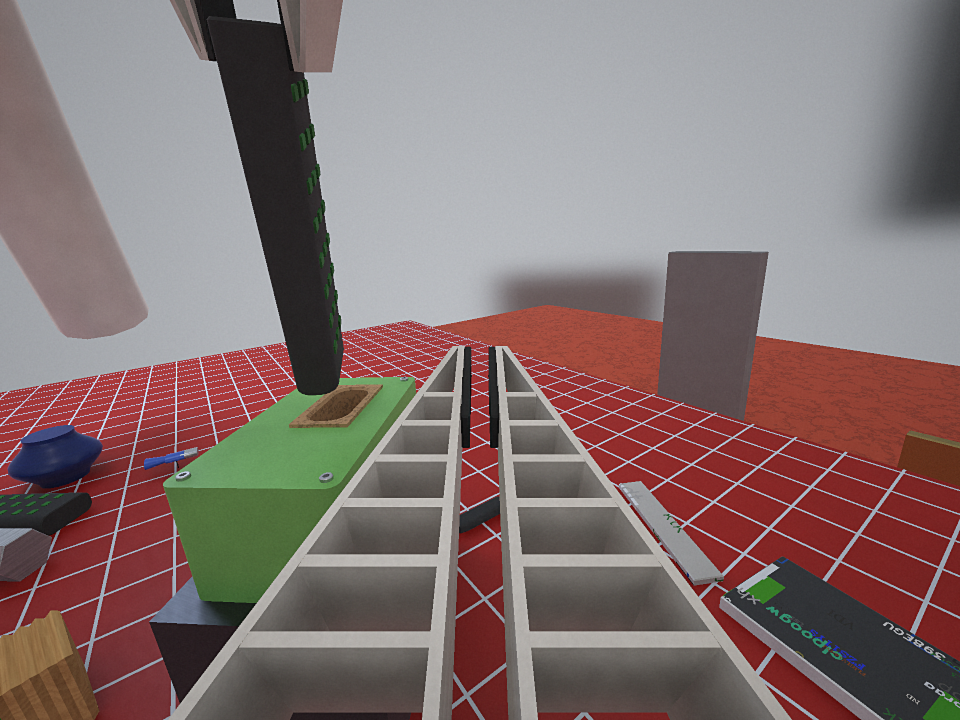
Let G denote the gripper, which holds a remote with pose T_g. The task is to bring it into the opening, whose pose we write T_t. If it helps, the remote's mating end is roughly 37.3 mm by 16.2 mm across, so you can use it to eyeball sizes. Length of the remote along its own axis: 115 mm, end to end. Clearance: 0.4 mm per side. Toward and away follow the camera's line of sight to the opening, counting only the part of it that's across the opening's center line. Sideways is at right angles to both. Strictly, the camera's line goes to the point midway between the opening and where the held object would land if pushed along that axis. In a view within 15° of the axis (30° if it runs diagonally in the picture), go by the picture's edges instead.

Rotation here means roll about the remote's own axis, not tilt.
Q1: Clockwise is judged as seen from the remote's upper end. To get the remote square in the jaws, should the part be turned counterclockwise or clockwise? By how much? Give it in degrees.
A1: Clockwise, 30°
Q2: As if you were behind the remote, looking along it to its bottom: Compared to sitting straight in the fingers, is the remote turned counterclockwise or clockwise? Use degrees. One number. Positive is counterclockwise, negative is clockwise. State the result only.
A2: +30
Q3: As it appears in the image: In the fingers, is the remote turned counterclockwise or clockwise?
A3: Counterclockwise
